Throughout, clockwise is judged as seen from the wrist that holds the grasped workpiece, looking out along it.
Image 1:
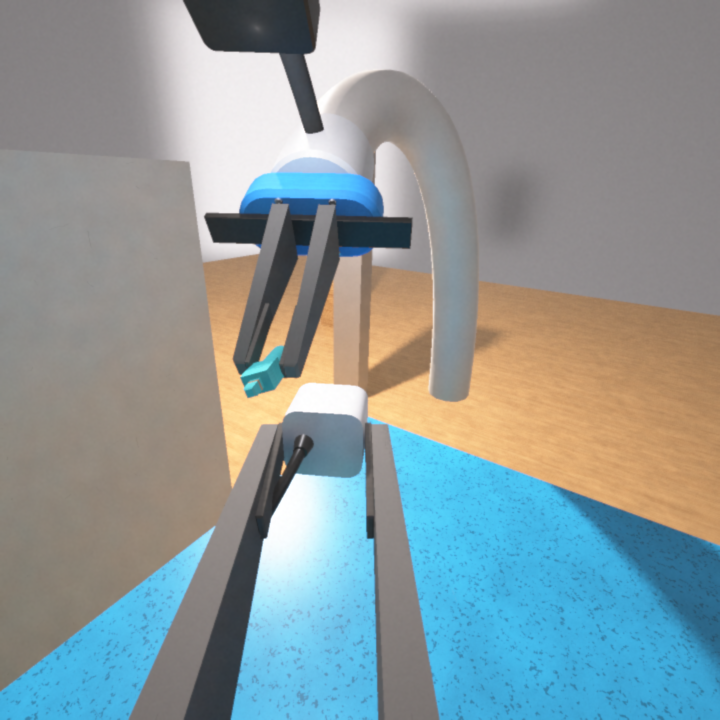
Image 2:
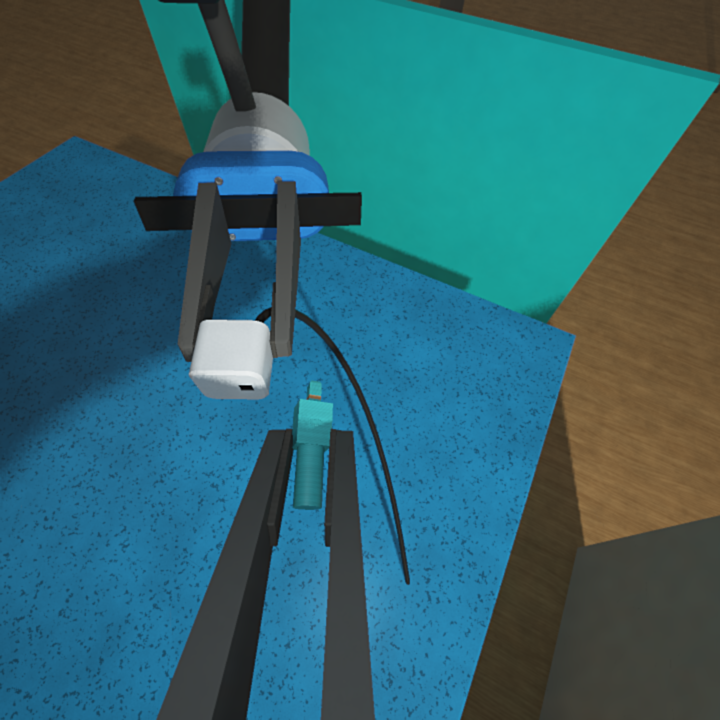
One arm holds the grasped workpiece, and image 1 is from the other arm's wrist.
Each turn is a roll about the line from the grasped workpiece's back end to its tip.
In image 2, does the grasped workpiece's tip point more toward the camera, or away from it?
away
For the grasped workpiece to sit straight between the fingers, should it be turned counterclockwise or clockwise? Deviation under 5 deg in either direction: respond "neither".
counterclockwise
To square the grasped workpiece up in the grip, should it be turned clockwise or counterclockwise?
counterclockwise
